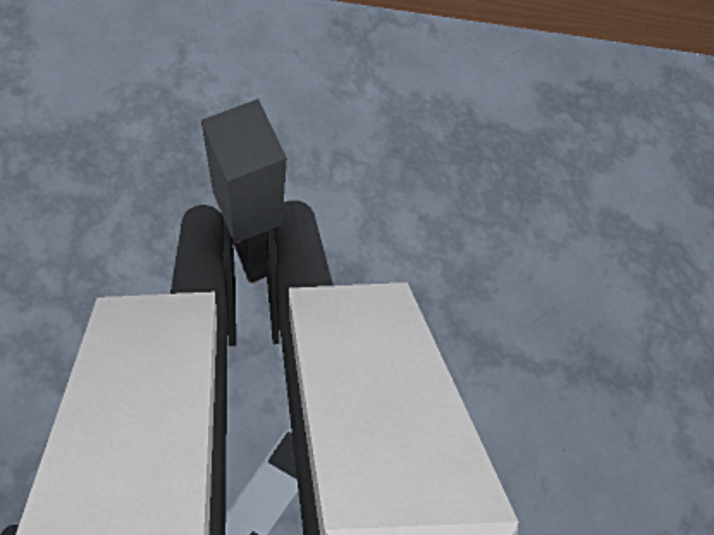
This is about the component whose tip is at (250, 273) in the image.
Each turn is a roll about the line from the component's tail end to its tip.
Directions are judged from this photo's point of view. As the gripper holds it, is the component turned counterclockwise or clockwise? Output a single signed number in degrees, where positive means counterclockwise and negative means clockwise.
19.6
